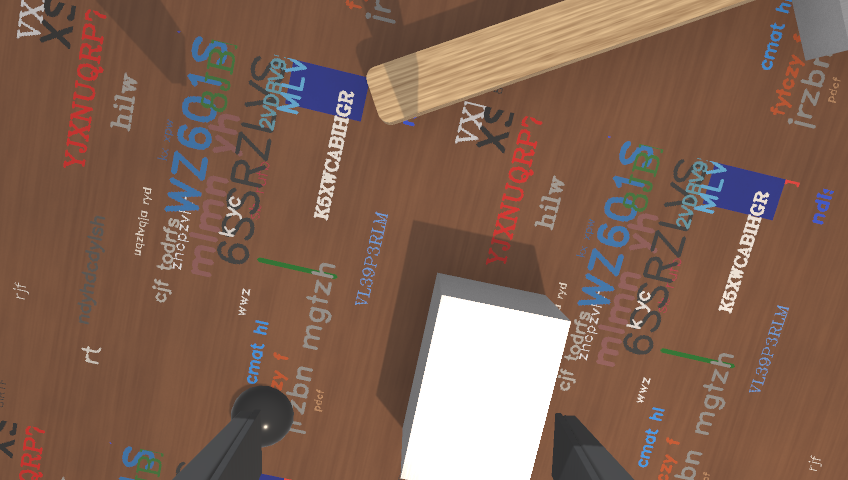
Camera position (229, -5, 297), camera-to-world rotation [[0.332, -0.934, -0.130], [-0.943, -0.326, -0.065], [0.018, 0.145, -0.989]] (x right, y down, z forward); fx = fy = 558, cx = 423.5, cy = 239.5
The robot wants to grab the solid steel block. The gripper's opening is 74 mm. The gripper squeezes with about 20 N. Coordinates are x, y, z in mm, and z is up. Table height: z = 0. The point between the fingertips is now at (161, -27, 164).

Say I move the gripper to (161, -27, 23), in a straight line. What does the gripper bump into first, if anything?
The solid steel block
